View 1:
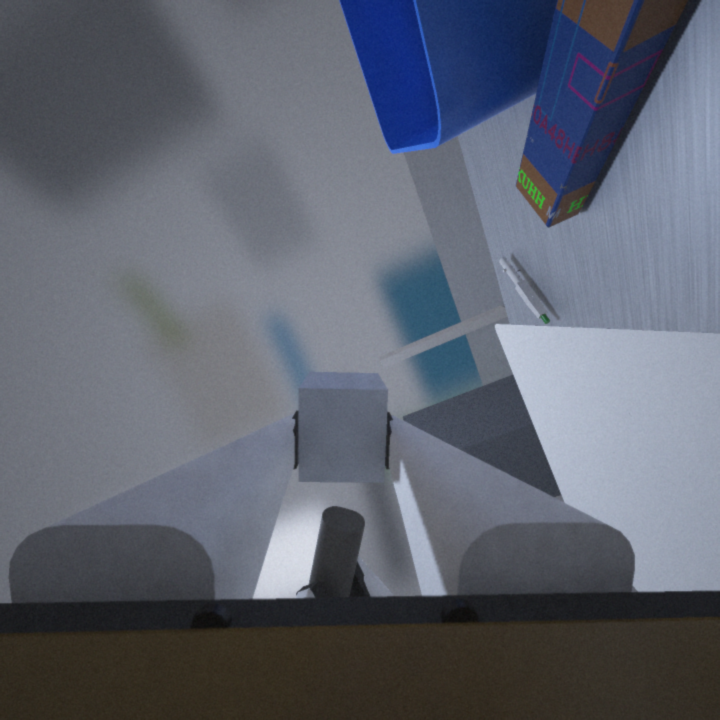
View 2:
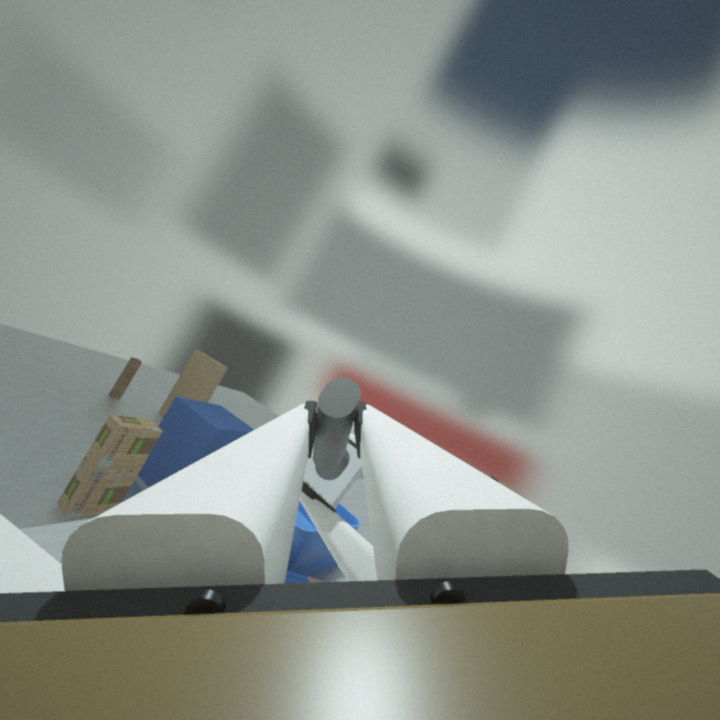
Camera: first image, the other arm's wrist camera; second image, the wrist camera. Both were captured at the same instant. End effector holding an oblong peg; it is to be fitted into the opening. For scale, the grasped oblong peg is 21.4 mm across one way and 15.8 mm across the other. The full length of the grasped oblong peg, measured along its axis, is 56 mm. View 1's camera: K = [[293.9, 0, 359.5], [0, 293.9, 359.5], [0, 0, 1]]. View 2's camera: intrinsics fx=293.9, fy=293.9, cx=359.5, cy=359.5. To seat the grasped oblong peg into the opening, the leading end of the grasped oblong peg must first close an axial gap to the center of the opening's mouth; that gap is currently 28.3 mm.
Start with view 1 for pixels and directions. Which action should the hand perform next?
Swing the oblong peg's tail end 9 deg to the right, pivoting on its tip. Roll it 11 deg clockwise, as seen from its tail end. Move the oblong peg 3.2 mm to the left. Then guide it straight in.

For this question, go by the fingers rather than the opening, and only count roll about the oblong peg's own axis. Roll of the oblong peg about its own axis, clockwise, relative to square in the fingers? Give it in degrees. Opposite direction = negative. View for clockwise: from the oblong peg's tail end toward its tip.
27

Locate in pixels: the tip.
(343, 518)

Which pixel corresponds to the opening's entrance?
(338, 463)

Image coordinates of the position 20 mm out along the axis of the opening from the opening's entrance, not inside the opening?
(337, 502)

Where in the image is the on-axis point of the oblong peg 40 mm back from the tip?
(329, 588)

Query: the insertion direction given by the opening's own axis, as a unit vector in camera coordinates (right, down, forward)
[0.03, -0.99, -0.13]

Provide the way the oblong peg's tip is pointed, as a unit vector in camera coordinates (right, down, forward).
[0.19, -0.97, -0.16]

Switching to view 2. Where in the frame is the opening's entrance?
(332, 461)

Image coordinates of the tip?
(329, 453)

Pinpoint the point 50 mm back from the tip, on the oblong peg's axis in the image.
(338, 404)

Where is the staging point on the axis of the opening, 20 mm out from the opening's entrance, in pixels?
(332, 452)

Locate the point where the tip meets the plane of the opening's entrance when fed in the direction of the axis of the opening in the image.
(329, 465)

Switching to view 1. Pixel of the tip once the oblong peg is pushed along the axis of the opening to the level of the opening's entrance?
(345, 463)
